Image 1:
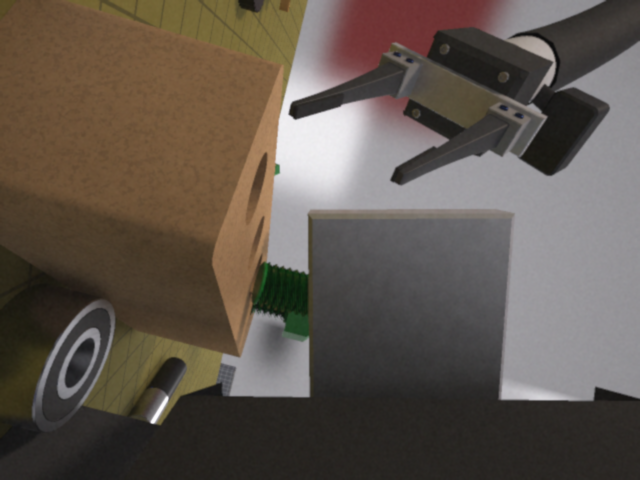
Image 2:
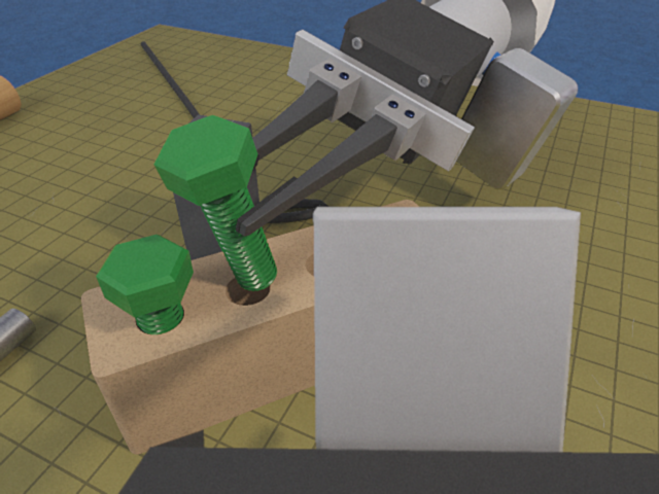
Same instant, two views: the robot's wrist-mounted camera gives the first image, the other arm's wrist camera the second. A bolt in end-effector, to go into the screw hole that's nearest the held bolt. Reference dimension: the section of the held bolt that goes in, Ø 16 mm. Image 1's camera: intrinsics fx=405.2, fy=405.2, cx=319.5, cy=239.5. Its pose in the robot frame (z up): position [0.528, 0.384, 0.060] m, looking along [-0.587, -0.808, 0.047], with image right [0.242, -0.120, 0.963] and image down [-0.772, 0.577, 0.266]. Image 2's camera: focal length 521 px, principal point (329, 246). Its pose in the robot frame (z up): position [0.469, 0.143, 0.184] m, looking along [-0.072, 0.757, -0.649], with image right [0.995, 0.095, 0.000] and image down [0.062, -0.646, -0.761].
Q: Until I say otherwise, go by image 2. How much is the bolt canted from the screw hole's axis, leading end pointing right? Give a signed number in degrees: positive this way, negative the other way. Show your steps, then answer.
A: Leading end at (257, 274)
50 mm back along its center line: (214, 175)
If it were straight, that would be at (243, 158)
The difference has a component of 30.6 px left
At about 3.31 px/mm, that's 30.6 / 3.31 = 9.2 mm
Its rear end leans asin(9.2 / 50) = 11° that way, so its leading end points right
Answer: +11
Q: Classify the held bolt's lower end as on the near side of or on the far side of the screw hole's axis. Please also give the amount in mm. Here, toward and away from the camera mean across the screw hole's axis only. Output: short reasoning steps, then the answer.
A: Image 2: leading end at (257, 274), screw hole at (247, 289)
Image 1: leading end at (257, 282), screw hole at (256, 275)
Let g be the gap along the axis, d the offset away from image 2's camera, and s the offset to the right in image 2
s ≈ 4.2 mm
In image 2 it looks 4.7 mm out along the axis: 0.71 g + 0.7 d - 0.01 s = 4.7
In image 1 it looks 1.2 mm out along the axis: 1.0 g - 0.04 d - 0.07 s = 1.2
Solving: g = 1.7 mm, d = 5.1 mm
Answer: far side, 5.1 mm
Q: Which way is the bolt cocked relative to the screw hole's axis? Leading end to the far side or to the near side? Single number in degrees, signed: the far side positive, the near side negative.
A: +7
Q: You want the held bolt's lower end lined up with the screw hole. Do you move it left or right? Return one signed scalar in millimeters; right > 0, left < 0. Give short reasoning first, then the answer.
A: Leading end at (257, 274), screw hole at (247, 289)
Gap along the axis ≈ 1.7 mm
Pushed straight in, it lands at (258, 278)
Its miss has a component of 11.4 px right
Scale that way ≈ 2.72 px/mm
Offset = 11.4 / 2.72 = 4.2 mm
Answer: -4.2
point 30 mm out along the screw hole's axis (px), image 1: (335, 296)
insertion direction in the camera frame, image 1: [-0.96, -0.27, -0.05]
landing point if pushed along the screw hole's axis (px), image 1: (252, 280)
